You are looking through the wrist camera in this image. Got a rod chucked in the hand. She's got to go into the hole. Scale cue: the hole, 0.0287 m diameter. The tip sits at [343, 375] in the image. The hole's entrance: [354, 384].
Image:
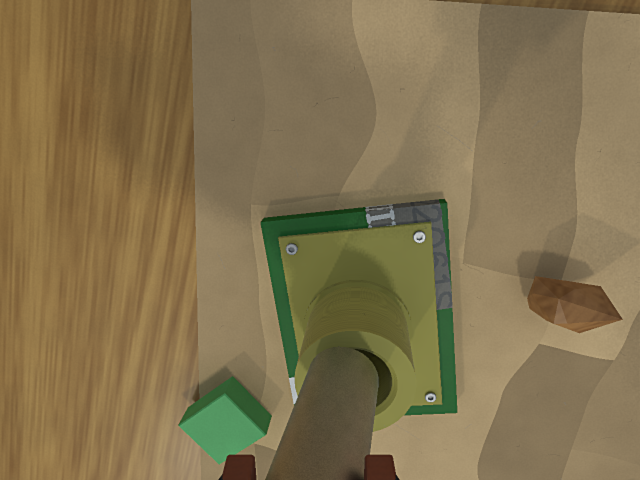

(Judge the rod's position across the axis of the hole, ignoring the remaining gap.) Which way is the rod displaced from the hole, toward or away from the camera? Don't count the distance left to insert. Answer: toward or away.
toward
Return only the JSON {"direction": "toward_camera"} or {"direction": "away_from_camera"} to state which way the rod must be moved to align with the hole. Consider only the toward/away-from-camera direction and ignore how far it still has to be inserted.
{"direction": "away_from_camera"}
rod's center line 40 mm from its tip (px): [323, 454]
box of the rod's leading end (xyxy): [314, 349, 373, 400]
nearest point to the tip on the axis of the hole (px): [354, 390]
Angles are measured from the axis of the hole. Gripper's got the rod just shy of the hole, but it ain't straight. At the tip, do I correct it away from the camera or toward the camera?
Toward
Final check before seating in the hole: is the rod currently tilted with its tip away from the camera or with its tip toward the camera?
It is tilted with its tip 2° away from the camera.
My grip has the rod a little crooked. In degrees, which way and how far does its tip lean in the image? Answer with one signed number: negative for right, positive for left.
-5°
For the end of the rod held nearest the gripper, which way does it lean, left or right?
left
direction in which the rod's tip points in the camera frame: [0.19, -0.29, 0.94]
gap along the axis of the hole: 4 mm
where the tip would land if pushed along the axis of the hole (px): [344, 369]
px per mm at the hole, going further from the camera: 2.2
